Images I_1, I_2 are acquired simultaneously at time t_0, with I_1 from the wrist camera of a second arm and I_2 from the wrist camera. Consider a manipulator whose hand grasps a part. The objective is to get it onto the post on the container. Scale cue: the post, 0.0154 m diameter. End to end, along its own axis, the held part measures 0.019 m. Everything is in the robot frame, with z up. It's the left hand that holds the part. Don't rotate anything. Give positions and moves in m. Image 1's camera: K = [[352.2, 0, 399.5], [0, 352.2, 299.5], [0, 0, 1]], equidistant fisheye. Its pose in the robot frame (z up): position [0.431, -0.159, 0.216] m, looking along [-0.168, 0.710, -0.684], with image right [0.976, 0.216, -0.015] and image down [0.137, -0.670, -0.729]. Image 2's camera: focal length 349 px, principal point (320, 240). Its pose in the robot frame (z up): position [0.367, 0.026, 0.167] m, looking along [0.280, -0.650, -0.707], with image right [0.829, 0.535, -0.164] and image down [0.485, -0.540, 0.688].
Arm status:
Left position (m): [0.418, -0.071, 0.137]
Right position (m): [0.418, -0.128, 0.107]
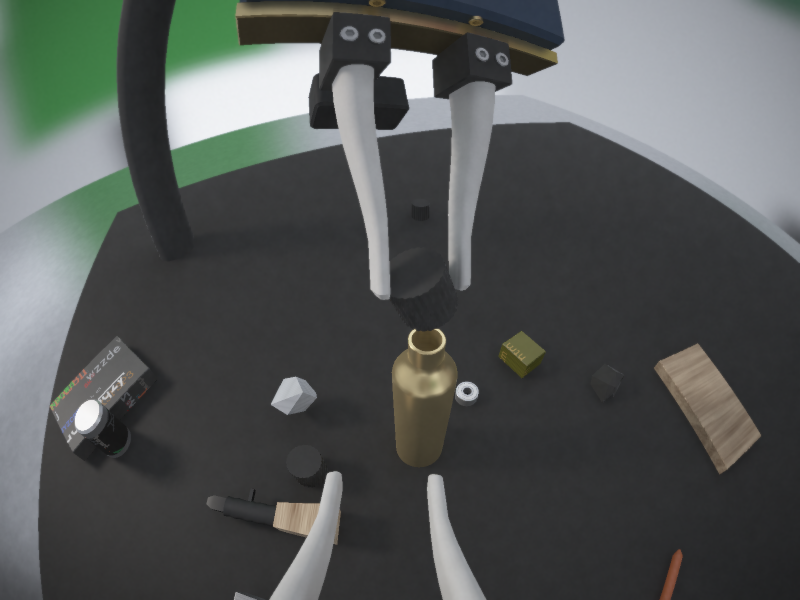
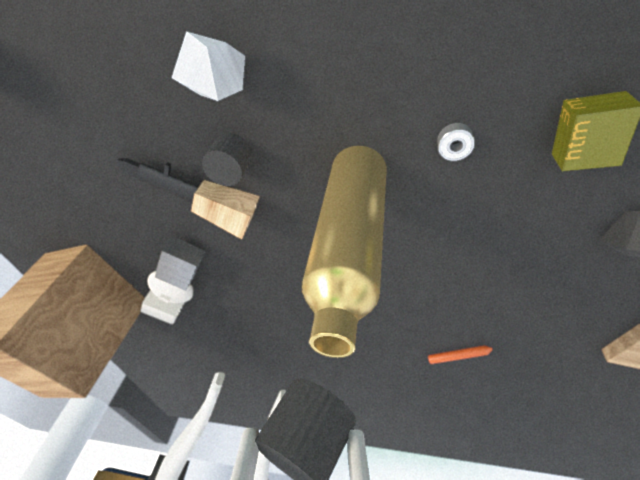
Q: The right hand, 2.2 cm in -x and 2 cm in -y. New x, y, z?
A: [0.396, -0.148, 0.107]

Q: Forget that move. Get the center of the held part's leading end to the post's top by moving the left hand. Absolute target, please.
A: [0.418, -0.071, 0.118]
